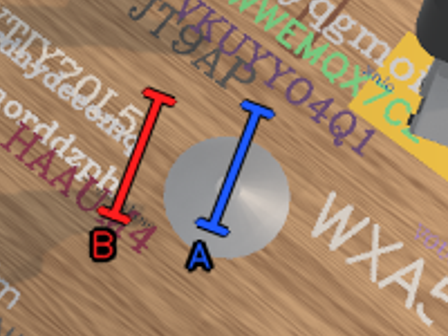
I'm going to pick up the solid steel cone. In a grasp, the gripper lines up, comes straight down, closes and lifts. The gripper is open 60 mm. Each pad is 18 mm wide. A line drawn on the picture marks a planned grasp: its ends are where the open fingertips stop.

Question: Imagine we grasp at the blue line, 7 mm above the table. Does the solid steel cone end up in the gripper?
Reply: No
